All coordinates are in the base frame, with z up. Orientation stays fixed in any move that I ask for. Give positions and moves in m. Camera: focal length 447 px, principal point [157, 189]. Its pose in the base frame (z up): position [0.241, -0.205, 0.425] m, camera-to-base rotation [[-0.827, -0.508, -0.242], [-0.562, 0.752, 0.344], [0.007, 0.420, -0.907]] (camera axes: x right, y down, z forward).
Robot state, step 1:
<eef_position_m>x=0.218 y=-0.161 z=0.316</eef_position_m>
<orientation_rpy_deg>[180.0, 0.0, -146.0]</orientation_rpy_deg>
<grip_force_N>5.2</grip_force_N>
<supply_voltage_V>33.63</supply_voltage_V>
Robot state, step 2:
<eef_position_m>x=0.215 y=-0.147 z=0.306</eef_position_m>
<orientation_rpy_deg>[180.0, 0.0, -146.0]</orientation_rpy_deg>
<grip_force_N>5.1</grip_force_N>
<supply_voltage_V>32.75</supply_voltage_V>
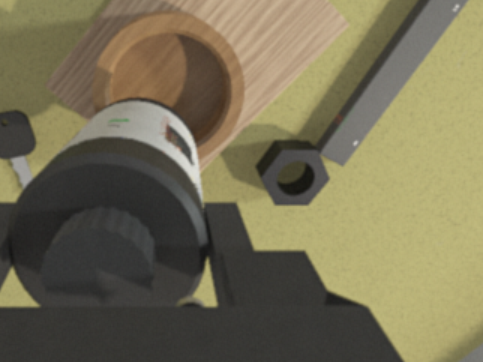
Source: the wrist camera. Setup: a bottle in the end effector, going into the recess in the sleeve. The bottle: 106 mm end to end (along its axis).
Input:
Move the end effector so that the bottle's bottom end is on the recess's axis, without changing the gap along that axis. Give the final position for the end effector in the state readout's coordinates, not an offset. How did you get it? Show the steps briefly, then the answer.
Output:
Now at x=0.215 y=-0.147 z=0.306
Move by x=0.002 y=-0.027 z=0.000
x: 0.215 + 0.002 = 0.217
y: -0.147 - 0.027 = -0.174
z: 0.306 + 0.000 = 0.306
So: x=0.217 y=-0.174 z=0.306

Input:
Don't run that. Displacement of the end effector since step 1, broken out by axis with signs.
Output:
x=-0.003 y=0.014 z=-0.010

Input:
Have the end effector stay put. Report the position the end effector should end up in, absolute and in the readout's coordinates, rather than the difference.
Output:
x=0.215 y=-0.147 z=0.306
